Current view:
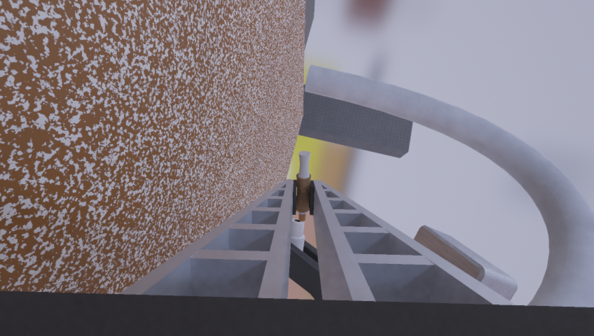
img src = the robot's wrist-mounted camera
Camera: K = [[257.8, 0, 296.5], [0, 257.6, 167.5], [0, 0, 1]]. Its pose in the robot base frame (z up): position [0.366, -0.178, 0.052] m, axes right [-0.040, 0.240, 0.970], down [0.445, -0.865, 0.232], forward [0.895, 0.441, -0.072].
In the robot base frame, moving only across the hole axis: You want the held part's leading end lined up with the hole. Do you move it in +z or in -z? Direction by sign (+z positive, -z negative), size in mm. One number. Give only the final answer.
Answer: -3
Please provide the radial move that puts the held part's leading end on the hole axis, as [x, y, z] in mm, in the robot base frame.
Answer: [13.7, 8.4, -3.1]
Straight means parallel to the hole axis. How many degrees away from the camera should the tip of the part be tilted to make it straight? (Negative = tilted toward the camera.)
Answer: -21°
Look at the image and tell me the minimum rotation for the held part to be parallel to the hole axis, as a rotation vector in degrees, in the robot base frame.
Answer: [4, 0, -21]
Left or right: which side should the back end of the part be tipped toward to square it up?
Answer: Right
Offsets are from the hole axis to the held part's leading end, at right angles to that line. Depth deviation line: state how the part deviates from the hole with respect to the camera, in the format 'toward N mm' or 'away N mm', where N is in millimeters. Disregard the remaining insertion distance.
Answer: toward 16 mm
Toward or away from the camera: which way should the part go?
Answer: Away from the camera
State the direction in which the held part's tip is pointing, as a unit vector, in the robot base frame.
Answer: [0.80, -0.57, 0.15]
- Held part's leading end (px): [302, 219]
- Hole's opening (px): [297, 220]
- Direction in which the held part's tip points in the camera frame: [-0.02, 0.89, 0.45]
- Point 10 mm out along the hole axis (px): [299, 205]
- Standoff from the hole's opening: 6 mm
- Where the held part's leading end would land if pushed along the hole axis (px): [300, 229]
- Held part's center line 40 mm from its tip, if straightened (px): [312, 148]
